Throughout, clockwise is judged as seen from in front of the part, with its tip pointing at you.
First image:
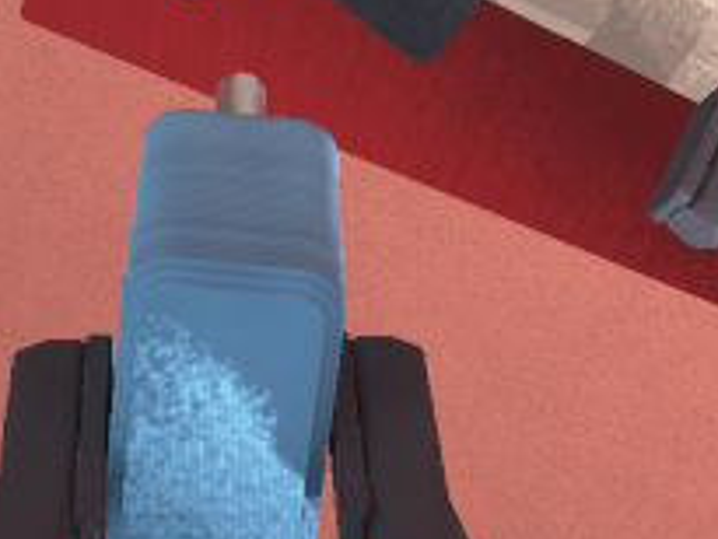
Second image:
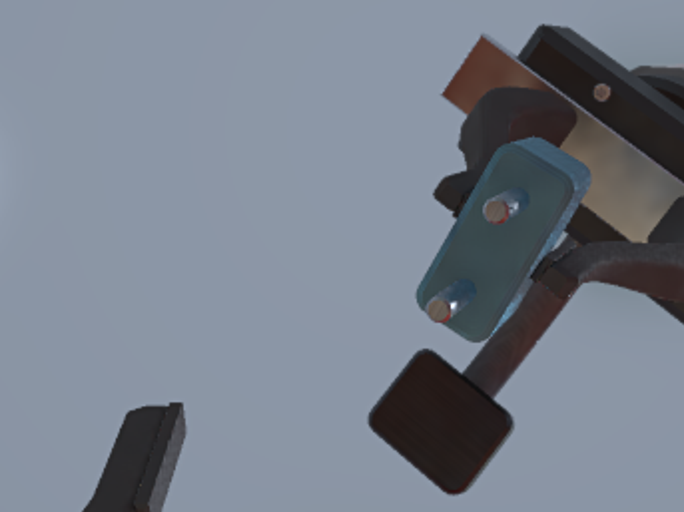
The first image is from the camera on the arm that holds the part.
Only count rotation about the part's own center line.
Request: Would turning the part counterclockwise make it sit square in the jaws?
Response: No
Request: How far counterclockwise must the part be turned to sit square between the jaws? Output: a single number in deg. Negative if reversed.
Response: -6
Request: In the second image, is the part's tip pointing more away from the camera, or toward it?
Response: Toward
